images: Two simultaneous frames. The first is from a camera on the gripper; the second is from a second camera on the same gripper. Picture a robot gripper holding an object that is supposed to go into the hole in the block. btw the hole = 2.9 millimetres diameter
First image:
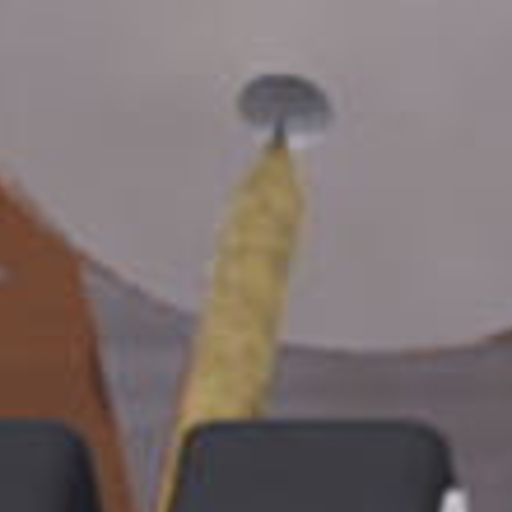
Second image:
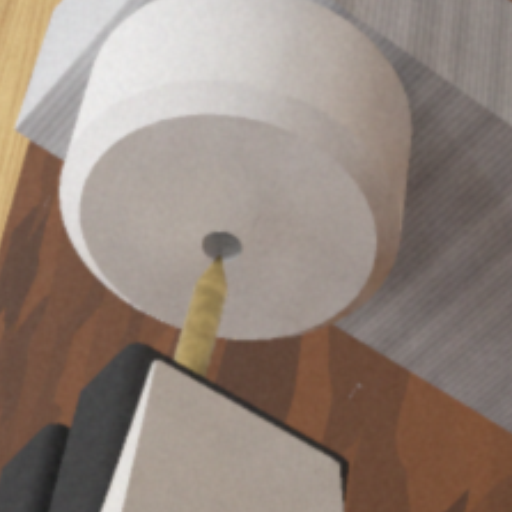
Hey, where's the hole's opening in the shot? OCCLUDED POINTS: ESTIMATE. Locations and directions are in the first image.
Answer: [284, 110]
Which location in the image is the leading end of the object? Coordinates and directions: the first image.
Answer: [280, 135]
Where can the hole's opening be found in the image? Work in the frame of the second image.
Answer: [221, 246]
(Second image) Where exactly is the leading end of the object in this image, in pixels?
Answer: [219, 257]
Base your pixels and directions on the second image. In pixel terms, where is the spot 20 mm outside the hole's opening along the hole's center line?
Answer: [180, 448]
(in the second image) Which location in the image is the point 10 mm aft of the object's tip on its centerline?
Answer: [194, 350]
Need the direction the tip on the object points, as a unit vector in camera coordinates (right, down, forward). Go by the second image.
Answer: [0.03, -0.69, 0.72]
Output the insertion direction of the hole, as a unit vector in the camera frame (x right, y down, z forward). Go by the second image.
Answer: [0.00, -0.72, 0.70]
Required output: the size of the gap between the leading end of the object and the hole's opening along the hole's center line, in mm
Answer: 1.2 mm
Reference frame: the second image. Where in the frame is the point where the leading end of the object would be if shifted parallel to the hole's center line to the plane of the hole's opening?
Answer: [222, 246]
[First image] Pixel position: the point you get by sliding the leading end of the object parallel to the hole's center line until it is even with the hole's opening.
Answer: [285, 109]
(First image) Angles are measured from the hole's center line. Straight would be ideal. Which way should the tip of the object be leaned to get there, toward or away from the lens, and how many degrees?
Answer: Toward the lens, 2.4°
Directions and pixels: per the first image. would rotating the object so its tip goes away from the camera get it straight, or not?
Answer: no
